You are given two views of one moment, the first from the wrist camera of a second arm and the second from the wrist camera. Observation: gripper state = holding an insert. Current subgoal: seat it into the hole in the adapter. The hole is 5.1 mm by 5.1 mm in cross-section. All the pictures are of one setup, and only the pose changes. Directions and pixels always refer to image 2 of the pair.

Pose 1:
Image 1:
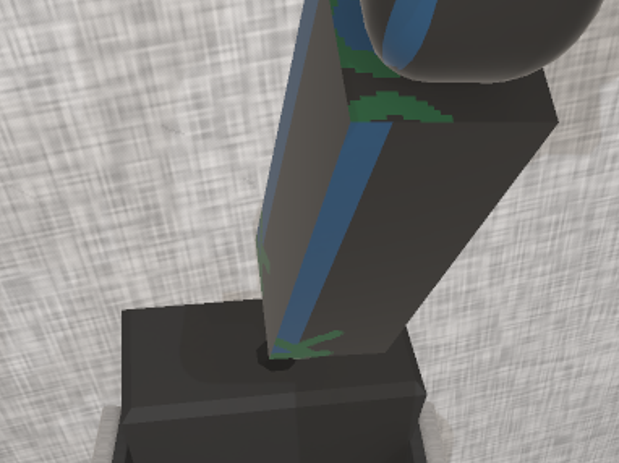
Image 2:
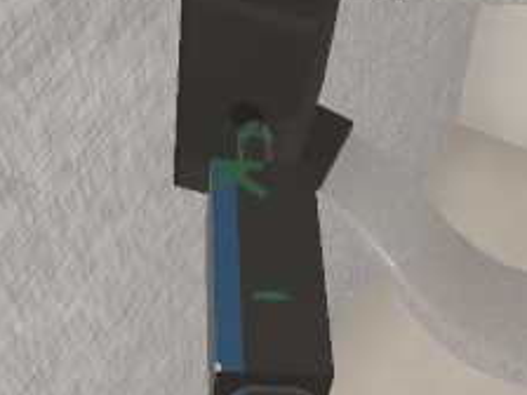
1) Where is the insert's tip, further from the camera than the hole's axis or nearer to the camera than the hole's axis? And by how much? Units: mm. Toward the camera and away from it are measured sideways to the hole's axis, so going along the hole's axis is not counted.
Nearer, 2.6 mm
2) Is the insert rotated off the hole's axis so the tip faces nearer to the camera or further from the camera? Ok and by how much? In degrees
Further, 8°
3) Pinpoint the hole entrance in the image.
(246,116)
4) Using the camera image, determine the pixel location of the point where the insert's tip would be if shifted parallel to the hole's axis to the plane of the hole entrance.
(263,108)

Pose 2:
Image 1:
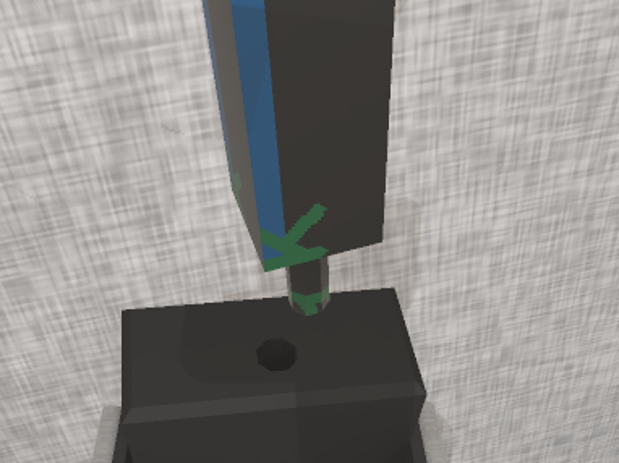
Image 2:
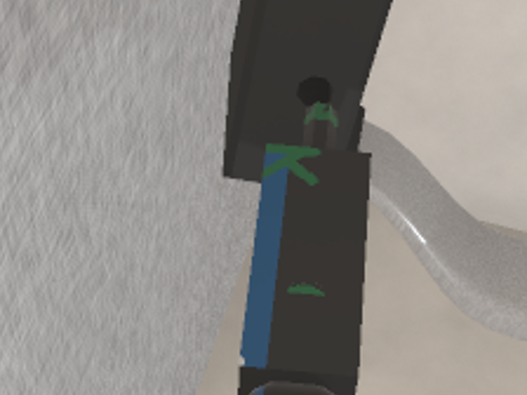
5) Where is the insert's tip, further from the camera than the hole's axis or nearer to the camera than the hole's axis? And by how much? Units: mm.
Nearer, 3.5 mm
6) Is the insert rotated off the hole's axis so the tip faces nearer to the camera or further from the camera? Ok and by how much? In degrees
Nearer, 4°
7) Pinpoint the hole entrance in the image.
(315,91)
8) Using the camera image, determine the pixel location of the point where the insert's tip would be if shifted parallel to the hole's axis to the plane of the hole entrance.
(321,71)

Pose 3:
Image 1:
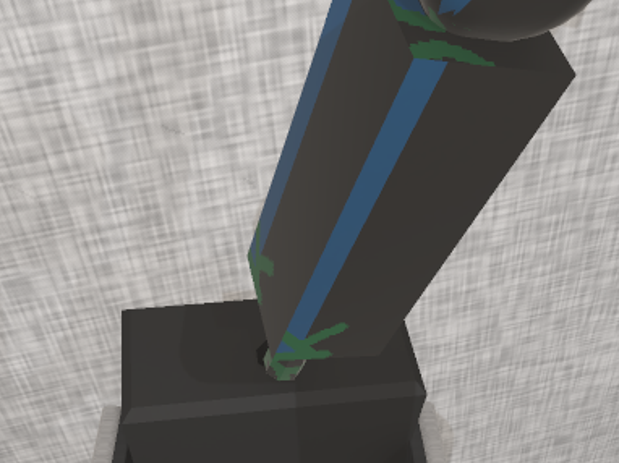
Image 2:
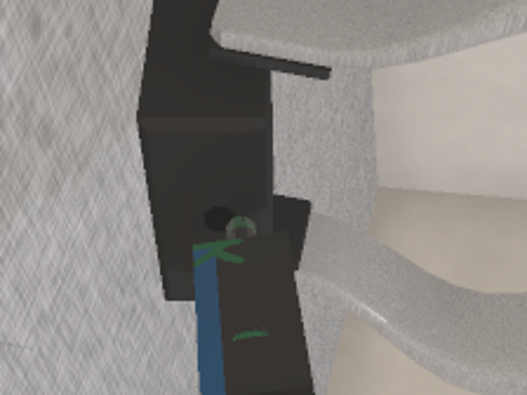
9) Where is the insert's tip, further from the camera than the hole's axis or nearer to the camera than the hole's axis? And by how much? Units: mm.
Nearer, 0.5 mm
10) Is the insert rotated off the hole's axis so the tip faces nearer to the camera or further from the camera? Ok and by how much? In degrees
Further, 13°
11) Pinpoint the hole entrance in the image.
(220,219)
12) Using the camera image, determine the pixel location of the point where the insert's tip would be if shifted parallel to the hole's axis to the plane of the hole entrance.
(241,219)

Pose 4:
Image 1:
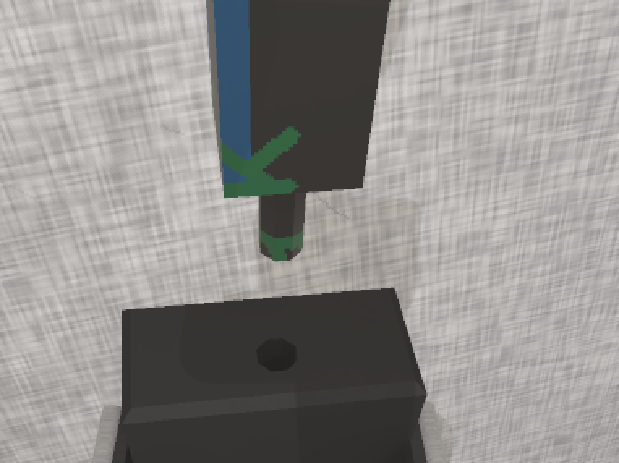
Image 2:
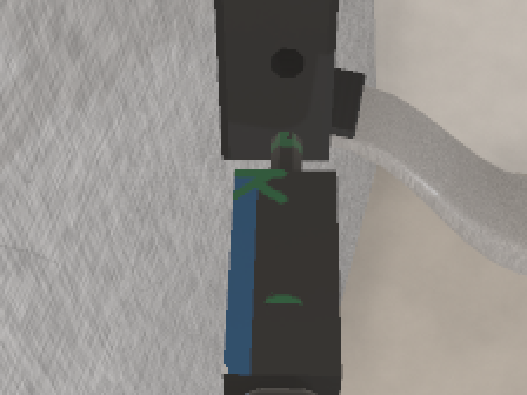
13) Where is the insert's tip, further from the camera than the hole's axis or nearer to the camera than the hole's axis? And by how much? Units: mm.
0.0 mm
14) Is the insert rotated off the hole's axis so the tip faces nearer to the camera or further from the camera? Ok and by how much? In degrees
0°
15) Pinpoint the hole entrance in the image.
(287,63)
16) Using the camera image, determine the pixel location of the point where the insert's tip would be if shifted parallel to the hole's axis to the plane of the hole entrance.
(287,63)
